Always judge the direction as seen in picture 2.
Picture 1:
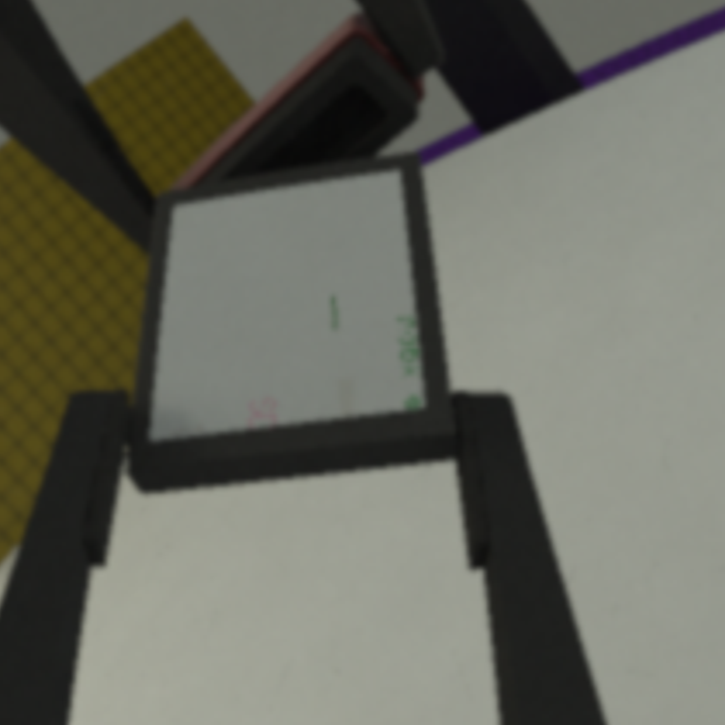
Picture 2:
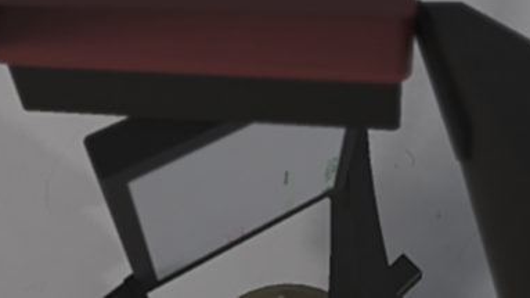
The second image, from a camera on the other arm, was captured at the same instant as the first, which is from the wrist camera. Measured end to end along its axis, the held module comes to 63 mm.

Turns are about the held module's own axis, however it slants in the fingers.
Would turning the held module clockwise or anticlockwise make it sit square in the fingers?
Anticlockwise
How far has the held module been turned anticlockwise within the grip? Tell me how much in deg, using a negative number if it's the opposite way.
-11
